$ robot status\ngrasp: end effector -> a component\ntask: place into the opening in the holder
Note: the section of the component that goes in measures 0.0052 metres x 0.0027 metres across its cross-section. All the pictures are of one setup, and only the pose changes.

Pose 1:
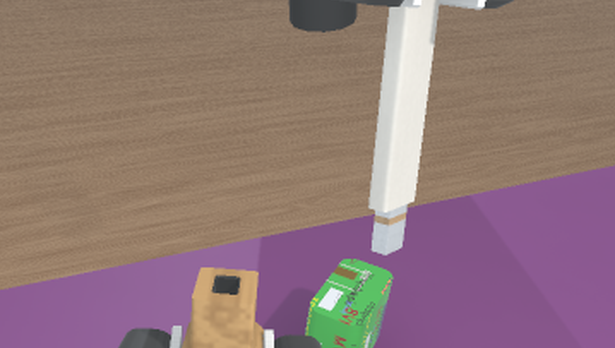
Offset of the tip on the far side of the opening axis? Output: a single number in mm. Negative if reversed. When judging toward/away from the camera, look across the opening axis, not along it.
+18

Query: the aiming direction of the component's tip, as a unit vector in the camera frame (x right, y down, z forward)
[-0.03, 0.94, 0.33]

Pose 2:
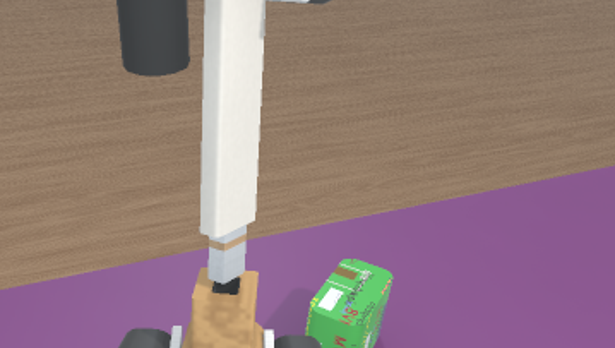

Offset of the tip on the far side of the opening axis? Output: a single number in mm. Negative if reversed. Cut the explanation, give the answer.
0

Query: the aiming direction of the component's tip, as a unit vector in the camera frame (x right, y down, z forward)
[-0.03, 0.93, 0.36]

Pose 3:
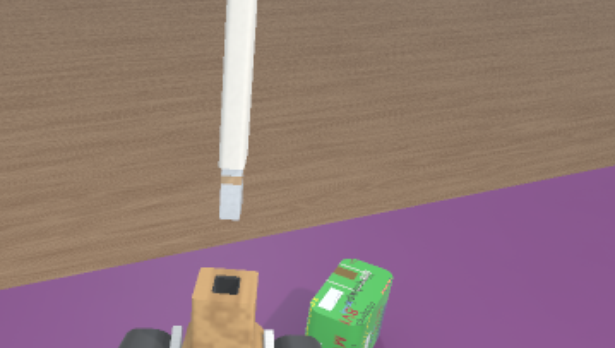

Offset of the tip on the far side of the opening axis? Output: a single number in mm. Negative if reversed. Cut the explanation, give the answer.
0

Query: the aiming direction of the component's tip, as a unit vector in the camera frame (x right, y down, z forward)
[-0.05, 0.94, 0.35]

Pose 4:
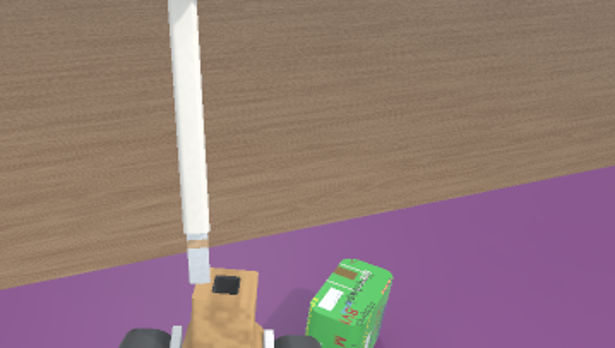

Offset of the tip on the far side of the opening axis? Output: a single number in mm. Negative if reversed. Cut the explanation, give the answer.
-5

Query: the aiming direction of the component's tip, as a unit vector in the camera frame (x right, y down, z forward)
[0.05, 0.95, 0.30]

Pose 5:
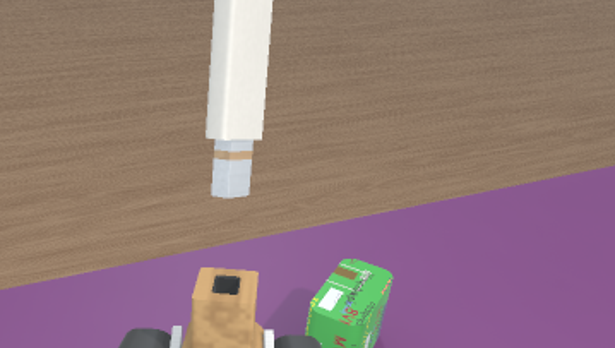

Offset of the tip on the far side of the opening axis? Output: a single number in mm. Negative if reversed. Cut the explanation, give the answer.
-1

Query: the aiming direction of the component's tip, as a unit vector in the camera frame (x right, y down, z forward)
[-0.07, 0.98, 0.18]

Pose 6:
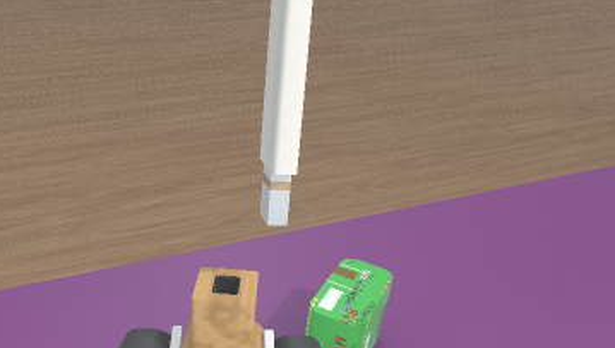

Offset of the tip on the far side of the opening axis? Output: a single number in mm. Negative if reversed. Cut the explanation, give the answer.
0

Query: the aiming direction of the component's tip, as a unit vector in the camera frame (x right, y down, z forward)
[-0.06, 0.95, 0.31]

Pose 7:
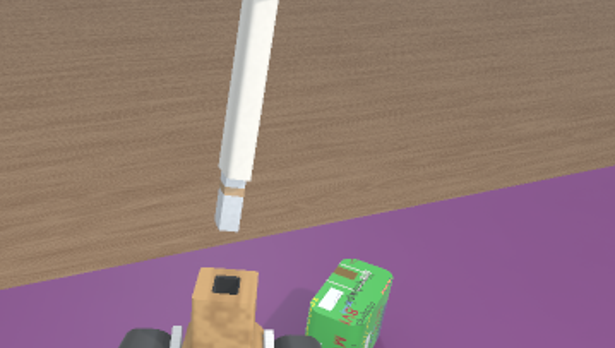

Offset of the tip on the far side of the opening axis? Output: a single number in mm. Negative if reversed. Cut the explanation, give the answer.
+1

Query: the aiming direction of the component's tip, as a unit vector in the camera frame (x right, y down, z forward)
[-0.14, 0.96, 0.24]

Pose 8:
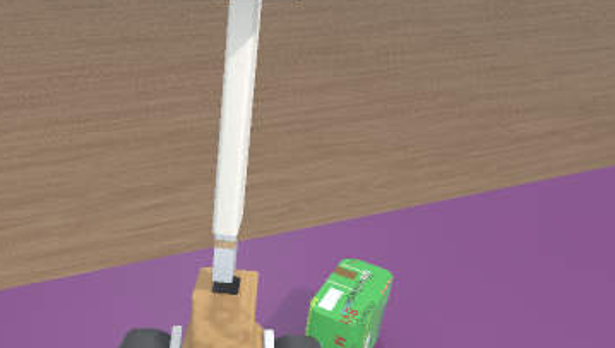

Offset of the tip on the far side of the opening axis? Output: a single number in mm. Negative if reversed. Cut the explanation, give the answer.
-1

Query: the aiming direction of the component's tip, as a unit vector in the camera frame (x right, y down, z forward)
[-0.07, 0.94, 0.32]
